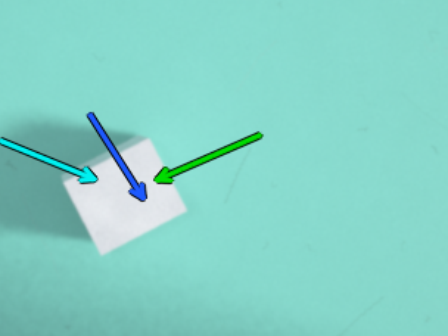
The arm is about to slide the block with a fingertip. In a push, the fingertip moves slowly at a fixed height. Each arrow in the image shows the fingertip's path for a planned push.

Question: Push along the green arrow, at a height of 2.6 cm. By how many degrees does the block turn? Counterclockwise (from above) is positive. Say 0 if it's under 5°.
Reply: 0
